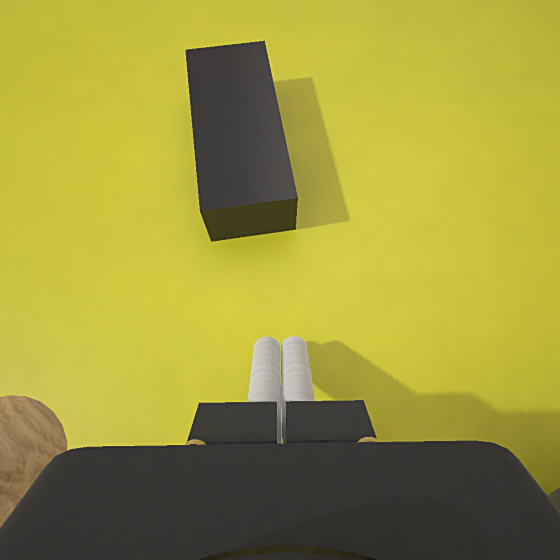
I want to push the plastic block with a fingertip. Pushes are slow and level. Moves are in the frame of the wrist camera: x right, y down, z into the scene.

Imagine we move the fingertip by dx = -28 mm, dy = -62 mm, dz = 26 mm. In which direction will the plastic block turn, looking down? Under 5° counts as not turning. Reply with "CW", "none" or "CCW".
CW
